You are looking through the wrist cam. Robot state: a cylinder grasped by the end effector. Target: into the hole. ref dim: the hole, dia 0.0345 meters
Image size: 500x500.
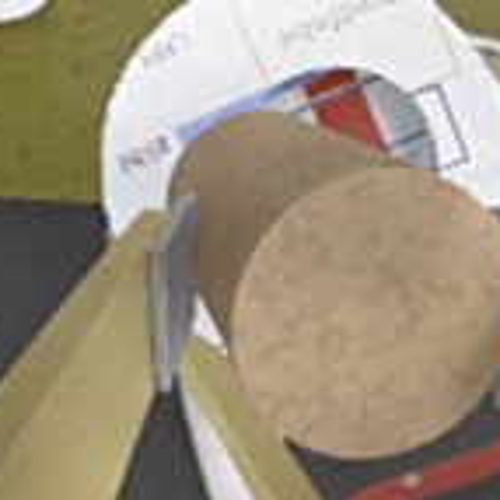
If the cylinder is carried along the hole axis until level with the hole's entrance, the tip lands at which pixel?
[268, 175]
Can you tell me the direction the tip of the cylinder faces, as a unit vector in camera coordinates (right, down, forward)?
[-0.21, -0.22, 0.95]
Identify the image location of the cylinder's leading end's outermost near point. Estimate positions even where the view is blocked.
[271, 109]
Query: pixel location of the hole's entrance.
[339, 163]
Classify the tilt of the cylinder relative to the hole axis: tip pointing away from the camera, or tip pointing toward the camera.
Away
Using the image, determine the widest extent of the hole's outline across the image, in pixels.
198 px
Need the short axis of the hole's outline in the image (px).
189 px
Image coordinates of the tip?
[259, 203]
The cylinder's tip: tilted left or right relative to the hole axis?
Left
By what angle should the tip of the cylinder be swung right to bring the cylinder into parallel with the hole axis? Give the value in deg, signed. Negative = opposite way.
16
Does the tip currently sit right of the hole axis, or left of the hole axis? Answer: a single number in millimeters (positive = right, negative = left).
-11.8
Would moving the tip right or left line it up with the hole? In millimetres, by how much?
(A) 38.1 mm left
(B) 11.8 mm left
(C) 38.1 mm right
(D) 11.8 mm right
D
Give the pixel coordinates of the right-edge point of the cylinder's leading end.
[347, 216]
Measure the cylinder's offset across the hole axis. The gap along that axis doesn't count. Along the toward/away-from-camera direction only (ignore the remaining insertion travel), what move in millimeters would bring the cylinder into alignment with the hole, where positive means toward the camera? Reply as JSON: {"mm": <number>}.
{"mm": 4.6}
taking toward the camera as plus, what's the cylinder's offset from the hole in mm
-4.6 mm
